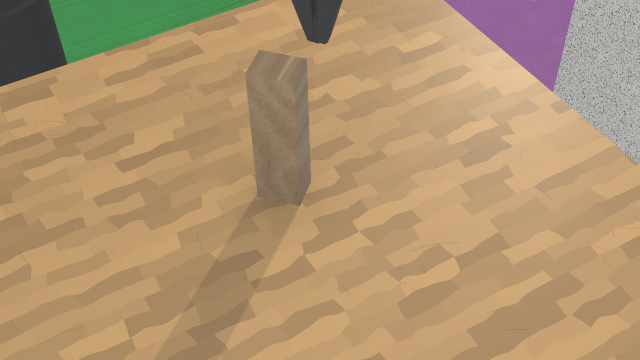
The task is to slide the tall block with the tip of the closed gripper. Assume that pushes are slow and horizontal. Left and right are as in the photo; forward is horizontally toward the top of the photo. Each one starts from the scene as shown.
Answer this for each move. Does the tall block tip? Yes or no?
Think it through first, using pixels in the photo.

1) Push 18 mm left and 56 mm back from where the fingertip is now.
Center of mass: [280, 131]
Path: [318, 39] to [290, 94]
The push is 92 mm up, and the edge of the base is 14 mm past the center of mass.
Tipping takes table friction over about 0.2, and most tables have more.
Answer: Yes

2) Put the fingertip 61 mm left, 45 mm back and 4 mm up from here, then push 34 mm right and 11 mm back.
Center of mass: [280, 131]
Path: [221, 79] to [274, 89]
The push is 96 mm up, and the edge of the base is 16 mm past the center of mass.
Tipping takes table friction over about 0.2, and most tables have more.
Answer: Yes
